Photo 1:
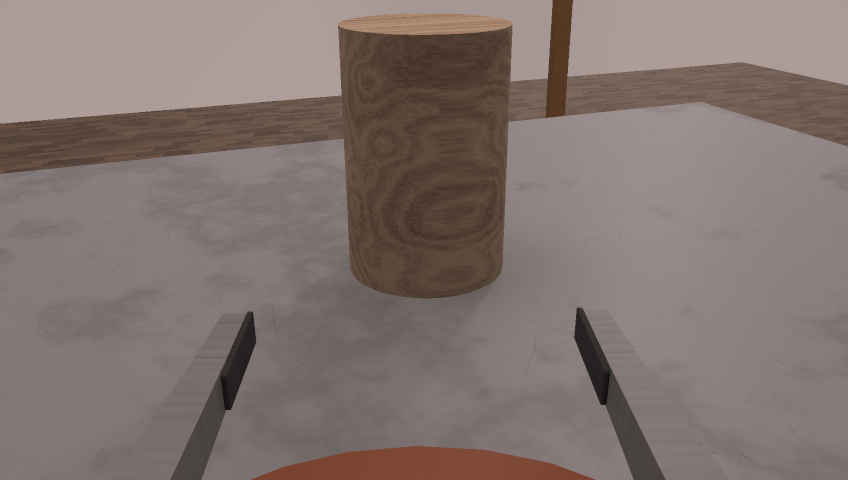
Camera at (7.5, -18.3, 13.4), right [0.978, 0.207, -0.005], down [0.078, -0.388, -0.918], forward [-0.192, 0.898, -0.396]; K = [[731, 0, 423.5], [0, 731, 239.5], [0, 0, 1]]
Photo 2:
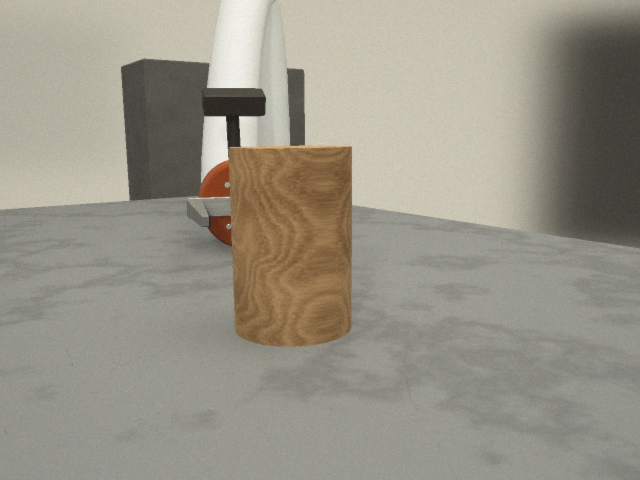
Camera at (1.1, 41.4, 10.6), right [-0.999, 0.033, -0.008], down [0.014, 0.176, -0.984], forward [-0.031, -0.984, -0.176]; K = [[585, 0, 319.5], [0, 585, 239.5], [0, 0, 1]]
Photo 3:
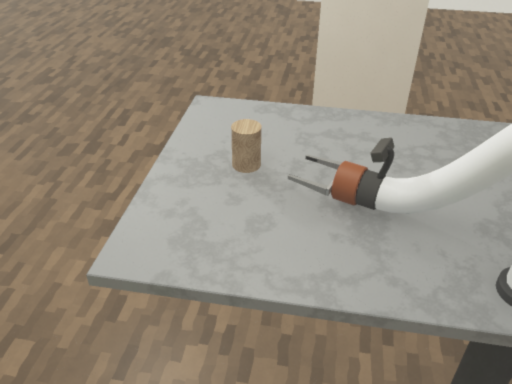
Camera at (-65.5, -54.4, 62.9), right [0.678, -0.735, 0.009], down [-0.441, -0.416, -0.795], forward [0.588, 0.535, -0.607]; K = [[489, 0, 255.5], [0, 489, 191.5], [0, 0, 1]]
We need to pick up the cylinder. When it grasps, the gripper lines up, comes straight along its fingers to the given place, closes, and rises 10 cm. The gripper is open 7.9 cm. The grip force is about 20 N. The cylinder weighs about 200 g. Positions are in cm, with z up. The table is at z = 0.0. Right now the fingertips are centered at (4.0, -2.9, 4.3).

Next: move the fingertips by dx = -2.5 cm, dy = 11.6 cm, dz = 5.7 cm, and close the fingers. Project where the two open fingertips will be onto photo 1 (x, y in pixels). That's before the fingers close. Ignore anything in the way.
(308, 26) and (525, 24)

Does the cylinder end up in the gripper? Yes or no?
Yes

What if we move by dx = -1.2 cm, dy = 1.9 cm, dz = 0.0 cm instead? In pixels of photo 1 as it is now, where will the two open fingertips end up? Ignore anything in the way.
(242, 286) and (531, 283)

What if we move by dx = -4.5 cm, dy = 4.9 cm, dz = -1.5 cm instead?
(192, 277) and (435, 274)

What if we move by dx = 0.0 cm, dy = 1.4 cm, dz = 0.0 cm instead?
(277, 299) and (576, 296)

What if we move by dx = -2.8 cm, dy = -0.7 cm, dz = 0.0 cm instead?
(137, 328) and (458, 324)

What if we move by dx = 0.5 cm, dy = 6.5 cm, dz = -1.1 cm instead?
(353, 258) and (591, 255)

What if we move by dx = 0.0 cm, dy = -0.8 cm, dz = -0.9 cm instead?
(244, 376) and (571, 371)

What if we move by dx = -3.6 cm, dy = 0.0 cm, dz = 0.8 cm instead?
(117, 283) and (432, 279)
